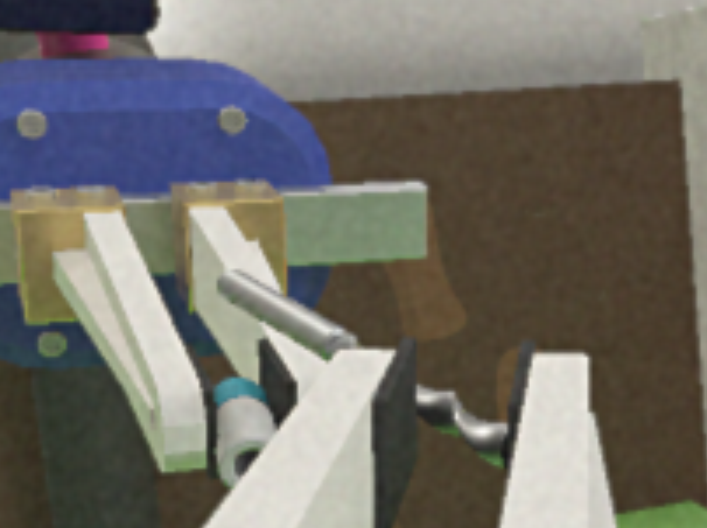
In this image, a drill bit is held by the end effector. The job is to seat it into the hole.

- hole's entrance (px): [251, 467]
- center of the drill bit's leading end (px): [230, 283]
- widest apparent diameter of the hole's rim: 36 px
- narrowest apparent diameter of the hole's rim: 32 px
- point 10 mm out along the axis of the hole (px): [258, 498]
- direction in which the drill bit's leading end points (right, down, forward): [-0.65, -0.31, 0.69]
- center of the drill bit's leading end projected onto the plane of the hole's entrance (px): [228, 276]
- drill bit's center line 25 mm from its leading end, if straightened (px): [247, 349]
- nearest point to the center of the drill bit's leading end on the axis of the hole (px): [254, 477]
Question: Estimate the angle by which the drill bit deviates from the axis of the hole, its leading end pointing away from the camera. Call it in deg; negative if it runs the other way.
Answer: -6
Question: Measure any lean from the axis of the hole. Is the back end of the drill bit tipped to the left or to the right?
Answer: right
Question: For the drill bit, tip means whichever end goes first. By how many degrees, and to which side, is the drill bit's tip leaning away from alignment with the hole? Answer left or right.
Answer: 20 degrees, left
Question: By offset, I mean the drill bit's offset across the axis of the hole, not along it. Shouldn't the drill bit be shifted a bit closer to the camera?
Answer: No
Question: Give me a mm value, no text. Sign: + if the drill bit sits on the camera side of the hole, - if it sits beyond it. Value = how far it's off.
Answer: 24
